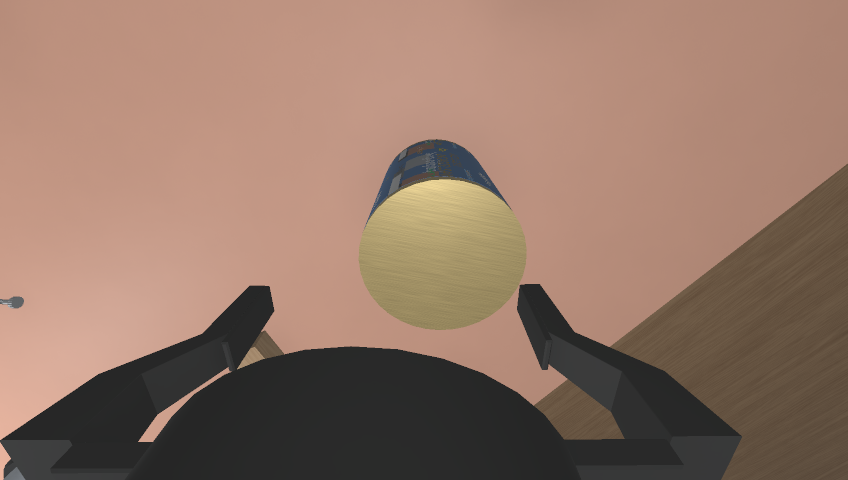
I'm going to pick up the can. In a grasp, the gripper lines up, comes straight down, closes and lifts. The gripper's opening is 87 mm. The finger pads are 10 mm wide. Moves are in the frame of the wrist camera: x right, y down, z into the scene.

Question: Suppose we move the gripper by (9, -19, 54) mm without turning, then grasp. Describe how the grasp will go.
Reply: A finger hits the can on the way in.

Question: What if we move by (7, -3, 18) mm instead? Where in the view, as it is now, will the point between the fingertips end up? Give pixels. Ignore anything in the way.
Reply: (416, 283)

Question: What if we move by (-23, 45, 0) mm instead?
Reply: (329, 424)

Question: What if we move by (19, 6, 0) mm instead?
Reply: (448, 314)

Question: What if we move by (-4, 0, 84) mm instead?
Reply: (399, 274)

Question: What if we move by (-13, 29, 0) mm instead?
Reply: (357, 379)

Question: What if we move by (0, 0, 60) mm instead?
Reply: (404, 279)

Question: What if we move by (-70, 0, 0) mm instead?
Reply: (198, 297)

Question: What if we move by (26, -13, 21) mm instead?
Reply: (461, 257)
